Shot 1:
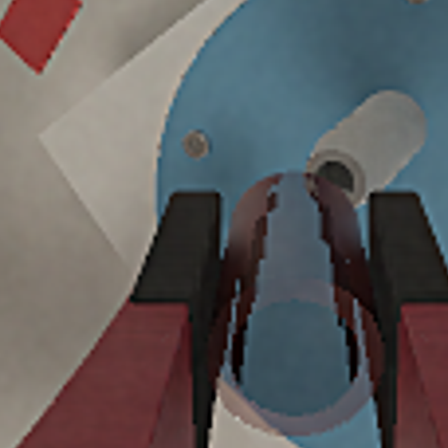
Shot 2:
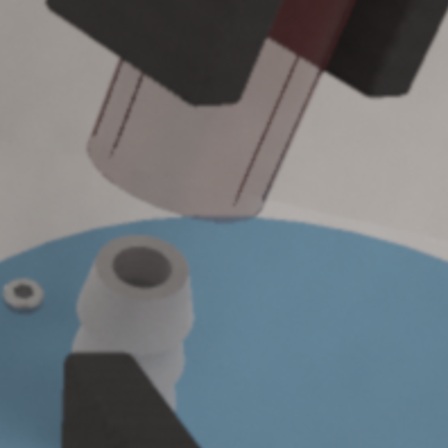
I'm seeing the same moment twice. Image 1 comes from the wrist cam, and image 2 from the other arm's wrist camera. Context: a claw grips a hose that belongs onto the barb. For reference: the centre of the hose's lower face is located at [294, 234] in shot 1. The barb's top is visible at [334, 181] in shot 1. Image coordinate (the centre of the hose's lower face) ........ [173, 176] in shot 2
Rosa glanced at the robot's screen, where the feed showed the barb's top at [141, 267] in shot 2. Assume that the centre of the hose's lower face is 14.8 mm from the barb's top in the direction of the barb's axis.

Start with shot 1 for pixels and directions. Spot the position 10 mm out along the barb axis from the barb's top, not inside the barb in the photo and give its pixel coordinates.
[309, 204]

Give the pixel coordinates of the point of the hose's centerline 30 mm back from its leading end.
[294, 320]

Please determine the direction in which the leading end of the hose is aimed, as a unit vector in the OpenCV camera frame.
[0.00, -0.21, 0.98]

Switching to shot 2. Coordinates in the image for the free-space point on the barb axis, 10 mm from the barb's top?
[153, 197]

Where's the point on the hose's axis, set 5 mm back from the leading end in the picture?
[192, 131]

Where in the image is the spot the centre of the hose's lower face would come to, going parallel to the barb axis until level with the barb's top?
[155, 283]

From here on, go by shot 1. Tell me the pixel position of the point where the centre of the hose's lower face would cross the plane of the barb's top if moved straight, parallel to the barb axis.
[332, 197]

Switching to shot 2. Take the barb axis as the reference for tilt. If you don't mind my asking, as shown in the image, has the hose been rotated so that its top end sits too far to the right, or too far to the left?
Its top end sits 11.5° too far to the right.

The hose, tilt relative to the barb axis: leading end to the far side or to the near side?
Near side

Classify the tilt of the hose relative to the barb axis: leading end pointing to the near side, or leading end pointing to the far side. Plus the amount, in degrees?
Near side, 19.2°

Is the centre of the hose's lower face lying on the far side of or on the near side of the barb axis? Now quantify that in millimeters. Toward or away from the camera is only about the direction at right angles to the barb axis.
Near side, 2 mm
